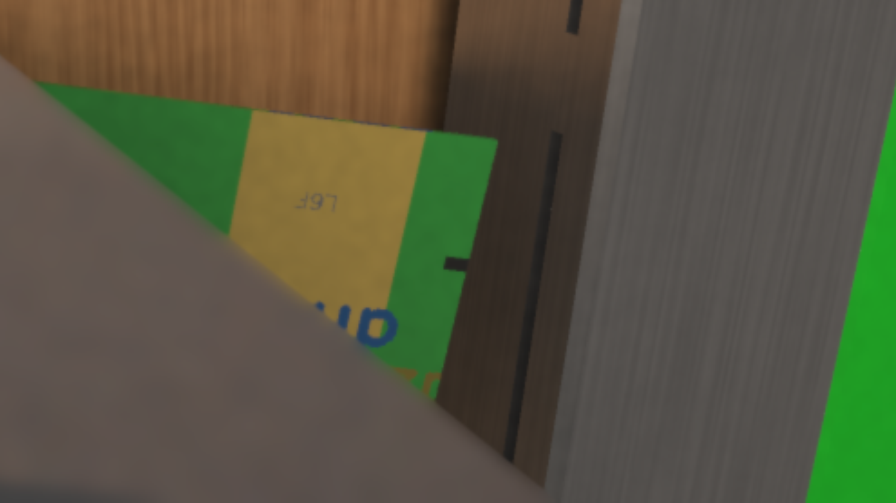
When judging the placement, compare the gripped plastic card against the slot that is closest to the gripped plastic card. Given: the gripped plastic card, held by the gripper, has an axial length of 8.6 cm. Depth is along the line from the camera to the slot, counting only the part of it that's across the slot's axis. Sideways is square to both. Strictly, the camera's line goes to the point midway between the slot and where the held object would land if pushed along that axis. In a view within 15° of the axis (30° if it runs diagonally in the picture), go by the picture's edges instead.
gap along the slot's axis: 11.3 mm
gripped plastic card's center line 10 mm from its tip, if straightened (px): [369, 353]
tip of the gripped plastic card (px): [446, 349]
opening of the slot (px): [525, 344]
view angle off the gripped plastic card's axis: 62 deg

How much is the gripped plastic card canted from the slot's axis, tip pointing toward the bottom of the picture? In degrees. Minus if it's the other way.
9

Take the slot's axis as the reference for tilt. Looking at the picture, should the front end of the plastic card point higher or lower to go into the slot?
higher

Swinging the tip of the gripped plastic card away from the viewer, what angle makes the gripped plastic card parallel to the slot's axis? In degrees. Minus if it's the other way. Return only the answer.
5

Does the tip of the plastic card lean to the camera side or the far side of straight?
It leans to the camera side, by 5°.

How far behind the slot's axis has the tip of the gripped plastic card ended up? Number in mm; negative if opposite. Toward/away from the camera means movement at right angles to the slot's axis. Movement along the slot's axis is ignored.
-0.8
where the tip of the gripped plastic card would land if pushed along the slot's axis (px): [529, 344]
